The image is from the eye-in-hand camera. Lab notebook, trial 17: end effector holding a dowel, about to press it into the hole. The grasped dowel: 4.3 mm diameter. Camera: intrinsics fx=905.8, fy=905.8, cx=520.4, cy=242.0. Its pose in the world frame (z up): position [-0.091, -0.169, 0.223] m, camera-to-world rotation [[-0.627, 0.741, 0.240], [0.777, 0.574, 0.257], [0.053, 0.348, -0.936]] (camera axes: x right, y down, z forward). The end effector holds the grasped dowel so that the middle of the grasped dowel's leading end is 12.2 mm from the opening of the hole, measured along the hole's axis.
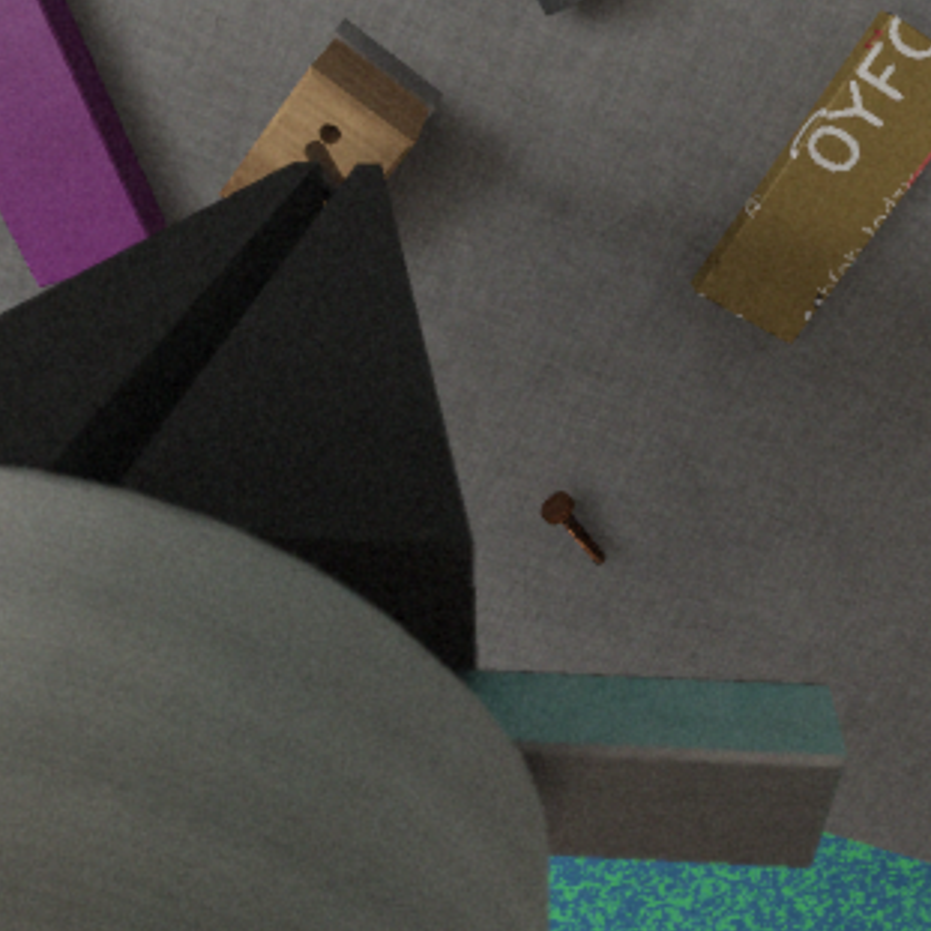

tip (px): [315, 151]
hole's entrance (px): [329, 134]
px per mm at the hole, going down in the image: 4.6
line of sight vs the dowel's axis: 11°
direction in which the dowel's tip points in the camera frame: [-0.30, -0.27, 0.92]
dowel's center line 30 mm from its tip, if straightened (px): [271, 217]
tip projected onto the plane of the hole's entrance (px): [329, 130]
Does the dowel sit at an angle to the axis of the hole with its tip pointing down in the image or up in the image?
down
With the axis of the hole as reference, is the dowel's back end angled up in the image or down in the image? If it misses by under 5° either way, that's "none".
up
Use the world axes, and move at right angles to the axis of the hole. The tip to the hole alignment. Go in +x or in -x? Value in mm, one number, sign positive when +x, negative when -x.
+0.7
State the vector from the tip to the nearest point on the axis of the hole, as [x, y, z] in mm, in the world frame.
[0.7, 0.5, -0.1]
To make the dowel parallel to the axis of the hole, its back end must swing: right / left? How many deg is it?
left, 20°
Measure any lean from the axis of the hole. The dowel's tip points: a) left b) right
a
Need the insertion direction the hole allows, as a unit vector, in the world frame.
[-0.15, 0.00, -0.99]
